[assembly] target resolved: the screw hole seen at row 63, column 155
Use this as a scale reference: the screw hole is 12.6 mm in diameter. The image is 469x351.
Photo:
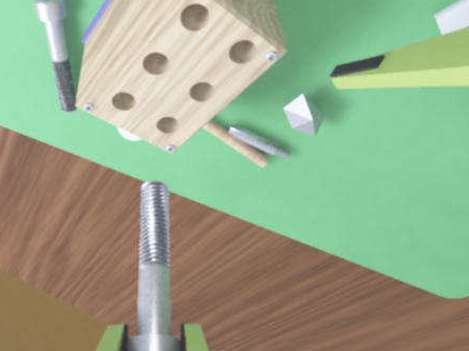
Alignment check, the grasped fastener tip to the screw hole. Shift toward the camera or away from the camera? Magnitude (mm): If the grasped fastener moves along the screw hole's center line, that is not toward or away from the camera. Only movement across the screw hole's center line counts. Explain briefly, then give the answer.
Tip at (155, 188), screw hole at (155, 63)
Gap along the axis ≈ 60.3 mm
Pushed straight in, it lands at (155, 92)
Its miss has a component of 29.0 px away from the camera
Scale that way ≈ 1.67 px/mm
Offset = 29.0 / 1.67 = 17.4 mm
So: toward, 17.4 mm
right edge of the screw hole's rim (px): (169, 64)
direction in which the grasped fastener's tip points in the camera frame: [0.00, -0.83, 0.55]
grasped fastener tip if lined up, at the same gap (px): (155, 161)
